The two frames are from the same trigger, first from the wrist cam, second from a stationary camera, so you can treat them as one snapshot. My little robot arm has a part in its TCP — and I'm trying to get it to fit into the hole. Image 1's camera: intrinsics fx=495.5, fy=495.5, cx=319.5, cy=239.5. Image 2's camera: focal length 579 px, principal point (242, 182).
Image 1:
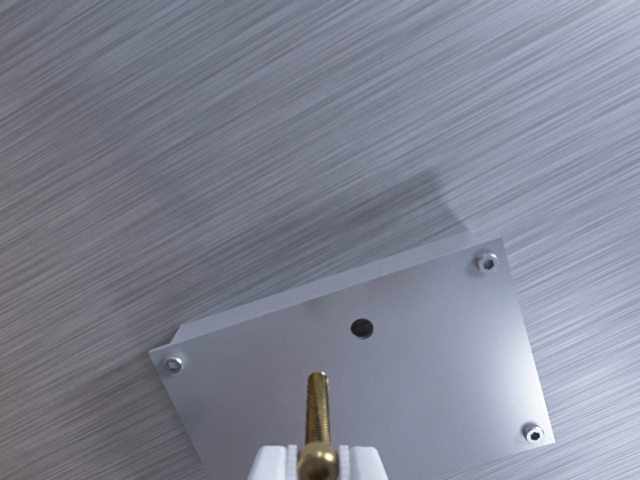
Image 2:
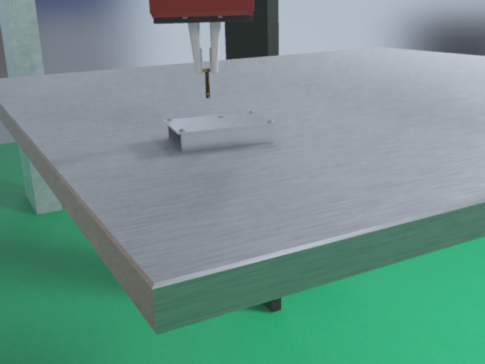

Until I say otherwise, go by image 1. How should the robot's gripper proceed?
Shift the part 12.5 mm to the right and 1.8 mm nearer to the camera. Then push it straight in.
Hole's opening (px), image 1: (361, 329)
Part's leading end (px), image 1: (317, 379)
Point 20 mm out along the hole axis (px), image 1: (369, 366)
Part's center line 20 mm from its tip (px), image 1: (317, 434)
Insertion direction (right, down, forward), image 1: [-0.01, -0.27, 0.96]
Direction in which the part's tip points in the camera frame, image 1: [-0.01, -0.27, 0.96]
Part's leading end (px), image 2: (208, 98)
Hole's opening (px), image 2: (220, 117)
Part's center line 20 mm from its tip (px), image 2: (207, 78)
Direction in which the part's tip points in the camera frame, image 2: [0.03, 0.95, 0.30]
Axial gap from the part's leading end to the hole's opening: 20.8 mm
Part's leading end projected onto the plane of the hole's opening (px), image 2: (208, 117)
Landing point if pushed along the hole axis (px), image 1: (317, 339)
